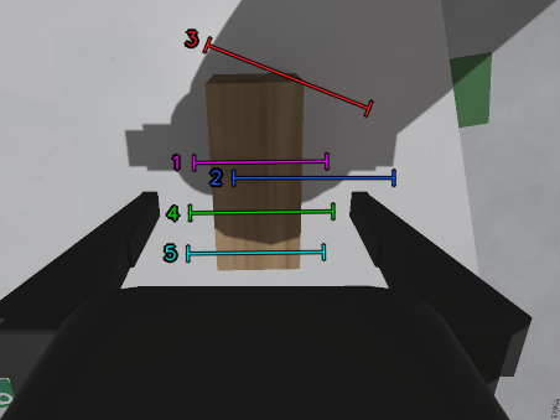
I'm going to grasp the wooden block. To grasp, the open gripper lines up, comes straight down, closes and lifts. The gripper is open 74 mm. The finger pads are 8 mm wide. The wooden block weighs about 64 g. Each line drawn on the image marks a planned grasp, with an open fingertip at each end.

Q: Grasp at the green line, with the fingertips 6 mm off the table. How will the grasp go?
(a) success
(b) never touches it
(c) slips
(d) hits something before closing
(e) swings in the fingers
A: a
